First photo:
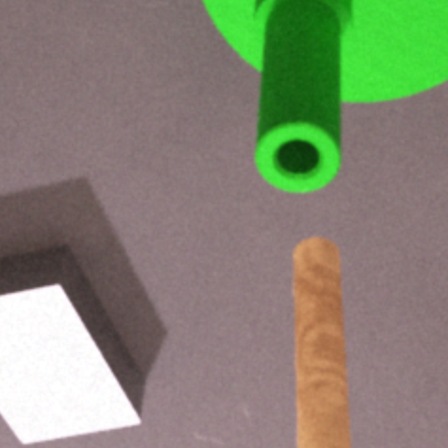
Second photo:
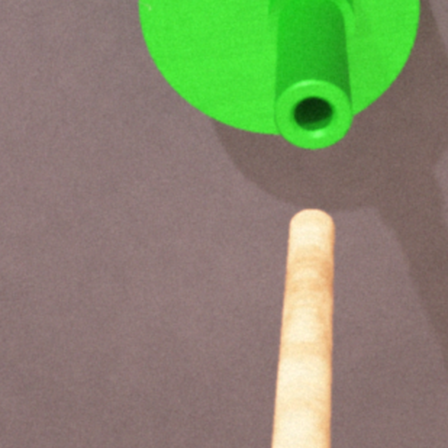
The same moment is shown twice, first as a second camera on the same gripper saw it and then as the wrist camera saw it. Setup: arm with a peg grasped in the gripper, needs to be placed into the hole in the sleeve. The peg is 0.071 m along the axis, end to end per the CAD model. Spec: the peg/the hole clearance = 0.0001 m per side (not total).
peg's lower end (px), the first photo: (316, 254)
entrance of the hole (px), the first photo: (298, 159)
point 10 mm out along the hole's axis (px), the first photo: (296, 202)
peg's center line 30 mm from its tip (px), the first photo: (323, 424)
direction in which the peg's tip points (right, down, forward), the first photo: [-0.04, -0.78, 0.63]
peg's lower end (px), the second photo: (312, 227)
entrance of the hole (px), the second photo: (313, 116)
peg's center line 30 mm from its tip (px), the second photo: (304, 383)
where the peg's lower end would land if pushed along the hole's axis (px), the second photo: (310, 138)
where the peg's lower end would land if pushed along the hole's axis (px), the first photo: (318, 145)
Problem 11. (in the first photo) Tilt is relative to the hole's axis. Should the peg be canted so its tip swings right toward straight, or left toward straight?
Right
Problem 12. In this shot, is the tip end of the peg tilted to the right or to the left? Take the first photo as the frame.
It's tilted to the left.
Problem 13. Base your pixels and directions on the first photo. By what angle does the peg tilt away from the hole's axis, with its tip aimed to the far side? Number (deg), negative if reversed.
-1
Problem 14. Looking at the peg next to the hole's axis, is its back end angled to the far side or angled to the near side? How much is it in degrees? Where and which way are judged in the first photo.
far side, 1 degree
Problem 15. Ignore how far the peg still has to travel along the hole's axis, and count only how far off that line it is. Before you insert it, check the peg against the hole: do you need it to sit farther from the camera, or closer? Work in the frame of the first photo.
Farther
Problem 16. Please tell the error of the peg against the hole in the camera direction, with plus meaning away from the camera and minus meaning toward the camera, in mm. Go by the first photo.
-2.9 mm
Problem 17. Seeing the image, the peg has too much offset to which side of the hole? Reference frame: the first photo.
The right
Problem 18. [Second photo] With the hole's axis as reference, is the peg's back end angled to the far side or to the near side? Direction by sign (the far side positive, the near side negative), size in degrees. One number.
1
